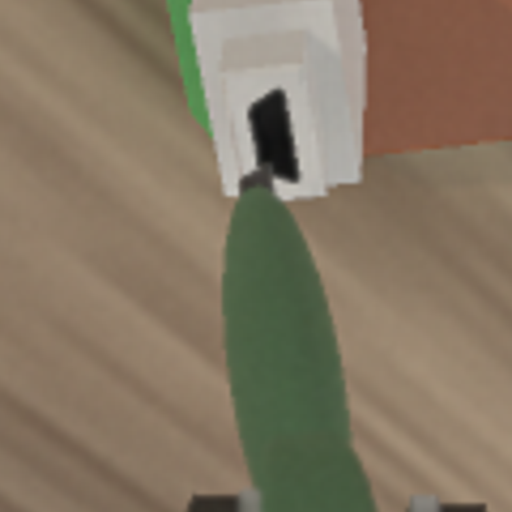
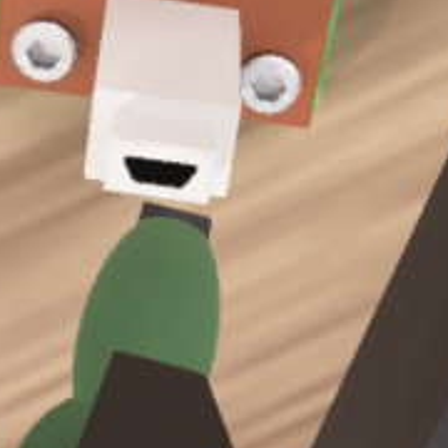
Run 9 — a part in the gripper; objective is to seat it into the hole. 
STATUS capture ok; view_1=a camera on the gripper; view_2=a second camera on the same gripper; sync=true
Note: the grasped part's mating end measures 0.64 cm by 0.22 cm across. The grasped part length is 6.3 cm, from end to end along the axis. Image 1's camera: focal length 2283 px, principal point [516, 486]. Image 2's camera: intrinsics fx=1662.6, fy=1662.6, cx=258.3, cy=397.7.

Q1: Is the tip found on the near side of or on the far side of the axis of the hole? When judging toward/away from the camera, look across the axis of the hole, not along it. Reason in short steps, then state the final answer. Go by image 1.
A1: Image 1: tip at [257, 208], hole at [272, 137]
Image 2: tip at [175, 219], hole at [159, 173]
Let g be the gap along the axis, d the offset away from image 1's camera, and s the offset to the right in image 1
s ≈ -0.5 mm
In image 1 it looks 4.6 mm out along the axis: 0.44 g + 0.9 d = 4.6
In image 2 it looks 1.7 mm across the axis (right is positive): 0.94 d + 0.33 s = 1.7
Solving: g = 6.4 mm, d = 2.0 mm
So: Far side
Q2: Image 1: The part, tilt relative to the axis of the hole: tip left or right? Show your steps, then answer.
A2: Tip at [257, 208]
30 mm back along its center line: [293, 421]
If it were straight, that would be at [226, 470]
The difference has a component of 61.3 px right
At about 18.82 px/mm, that's 61.3 / 18.82 = 3.3 mm
Its rear end leans asin(3.3 / 30) = 6° that way, so its tip points left
So: Left
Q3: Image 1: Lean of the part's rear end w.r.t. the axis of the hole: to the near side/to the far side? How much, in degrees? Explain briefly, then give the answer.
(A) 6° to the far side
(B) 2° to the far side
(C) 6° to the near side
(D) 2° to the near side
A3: If it were straight, the part would be seen about 28° from end-on
It's seen about 22° from end-on
Its rear end leans 28 - 22 = 6° to the near side, so its tip points to the far side
So: C
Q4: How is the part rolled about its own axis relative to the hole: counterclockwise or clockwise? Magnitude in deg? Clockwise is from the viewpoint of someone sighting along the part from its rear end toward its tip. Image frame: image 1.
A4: Clockwise, 5°
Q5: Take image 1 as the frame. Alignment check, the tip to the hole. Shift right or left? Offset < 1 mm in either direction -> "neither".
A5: neither
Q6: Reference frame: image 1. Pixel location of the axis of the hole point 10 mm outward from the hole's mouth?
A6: [265, 208]
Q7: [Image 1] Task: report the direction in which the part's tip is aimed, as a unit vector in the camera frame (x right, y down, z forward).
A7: [-0.16, -0.48, 0.86]
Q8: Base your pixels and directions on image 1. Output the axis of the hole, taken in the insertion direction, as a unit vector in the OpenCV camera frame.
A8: [-0.04, -0.57, 0.82]
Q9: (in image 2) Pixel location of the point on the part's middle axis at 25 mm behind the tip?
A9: [147, 339]
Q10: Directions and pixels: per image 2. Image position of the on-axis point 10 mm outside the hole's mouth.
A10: [155, 227]
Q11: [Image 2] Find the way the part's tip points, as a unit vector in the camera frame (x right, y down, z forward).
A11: [0.04, -0.46, 0.89]
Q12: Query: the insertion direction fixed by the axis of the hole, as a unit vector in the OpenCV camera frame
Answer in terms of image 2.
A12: [-0.02, -0.59, 0.81]
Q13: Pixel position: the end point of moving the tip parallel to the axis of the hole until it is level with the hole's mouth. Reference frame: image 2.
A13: [177, 185]
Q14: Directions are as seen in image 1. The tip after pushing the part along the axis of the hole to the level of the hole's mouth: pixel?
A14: [262, 163]
